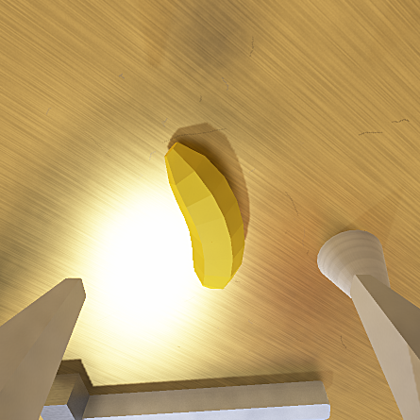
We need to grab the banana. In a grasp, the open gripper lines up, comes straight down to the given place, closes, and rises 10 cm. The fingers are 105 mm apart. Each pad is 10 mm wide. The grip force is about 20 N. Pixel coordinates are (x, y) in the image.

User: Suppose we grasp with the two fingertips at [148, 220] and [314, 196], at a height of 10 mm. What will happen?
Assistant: It's held firmly, and lifts cleanly.
